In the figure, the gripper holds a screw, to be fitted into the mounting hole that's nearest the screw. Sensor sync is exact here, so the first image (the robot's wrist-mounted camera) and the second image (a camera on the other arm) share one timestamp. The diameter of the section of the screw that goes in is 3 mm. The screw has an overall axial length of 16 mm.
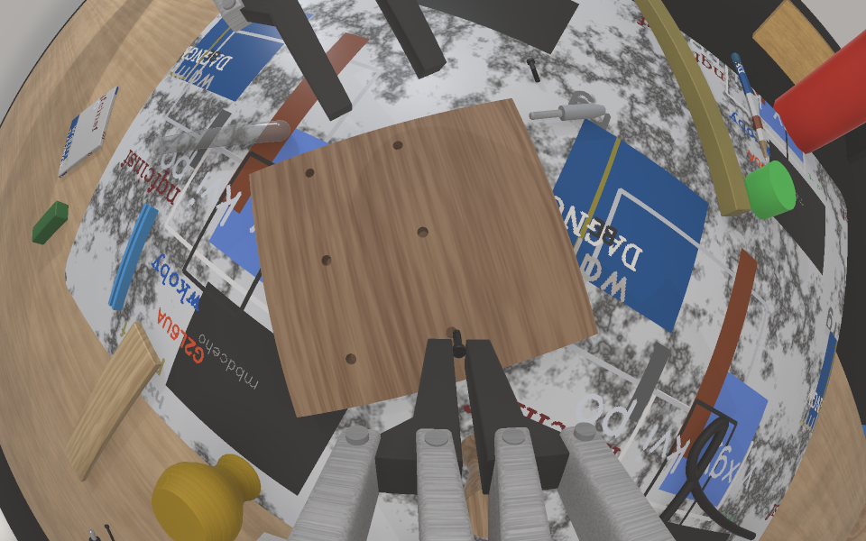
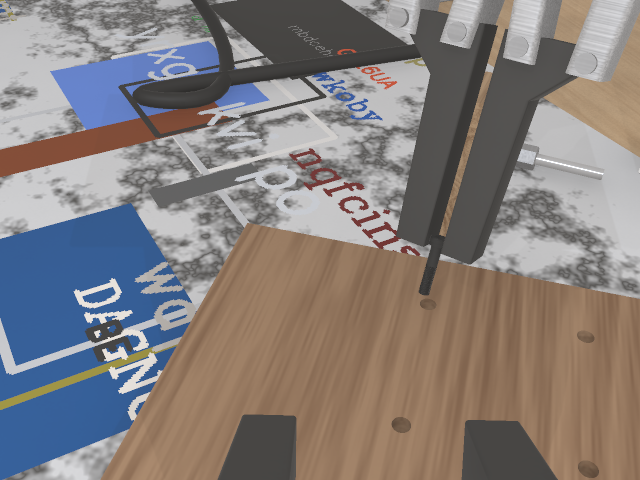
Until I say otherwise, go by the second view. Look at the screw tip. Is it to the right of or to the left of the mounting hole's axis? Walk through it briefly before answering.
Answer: Tip at [423, 293], mounting hole at [428, 304]
Gap along the axis ≈ 3.1 mm
Pushed straight in, it lands at [422, 301]
Its miss has a component of 6.2 px left
Scale that way ≈ 3.82 px/mm
Offset = 6.2 / 3.82 = 1.6 mm
=> left
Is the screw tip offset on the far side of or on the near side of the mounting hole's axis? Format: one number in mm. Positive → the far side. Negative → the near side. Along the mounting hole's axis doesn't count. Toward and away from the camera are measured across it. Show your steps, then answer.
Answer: Tip at [423, 293], mounting hole at [428, 304]
Gap along the axis ≈ 3.1 mm
Pushed straight in, it lands at [422, 301]
Its miss has a component of 1.4 px to the far side
Scale that way ≈ 2.57 px/mm
Offset = 1.4 / 2.57 = 0.5 mm
=> 0.5
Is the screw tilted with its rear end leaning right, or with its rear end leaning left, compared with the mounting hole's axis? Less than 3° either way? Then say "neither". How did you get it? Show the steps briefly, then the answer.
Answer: Tip at [423, 293]
10 mm back along its center line: [433, 258]
If it were straight, that would be at [428, 264]
The difference has a component of 4.0 px right
At about 3.95 px/mm, that's 4.0 / 3.95 = 1.0 mm
Its rear end leans asin(1.0 / 10) = 6° that way, so its tip points left
=> right
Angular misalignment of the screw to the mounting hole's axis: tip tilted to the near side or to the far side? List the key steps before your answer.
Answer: If it were straight, the screw would be seen about 48° from end-on
It's seen about 68° from end-on
Its rear end leans 68 - 48 = 20° to the far side, so its tip points to the near side
=> near side
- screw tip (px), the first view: [456, 332]
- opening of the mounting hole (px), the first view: [451, 332]
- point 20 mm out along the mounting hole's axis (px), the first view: [453, 335]
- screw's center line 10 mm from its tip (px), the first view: [458, 344]
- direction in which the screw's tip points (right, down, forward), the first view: [0.02, -0.19, 0.98]
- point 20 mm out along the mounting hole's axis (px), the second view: [438, 245]
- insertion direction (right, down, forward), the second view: [-0.03, 0.78, 0.63]
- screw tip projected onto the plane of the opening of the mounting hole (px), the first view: [456, 332]
